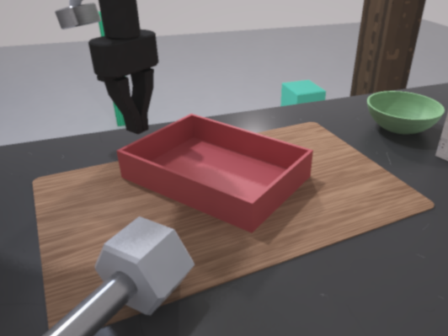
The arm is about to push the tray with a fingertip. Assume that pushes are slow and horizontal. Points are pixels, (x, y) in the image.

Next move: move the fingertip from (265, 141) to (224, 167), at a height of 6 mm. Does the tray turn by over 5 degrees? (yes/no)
no

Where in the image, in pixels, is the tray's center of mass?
(217, 169)

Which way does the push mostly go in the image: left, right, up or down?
left
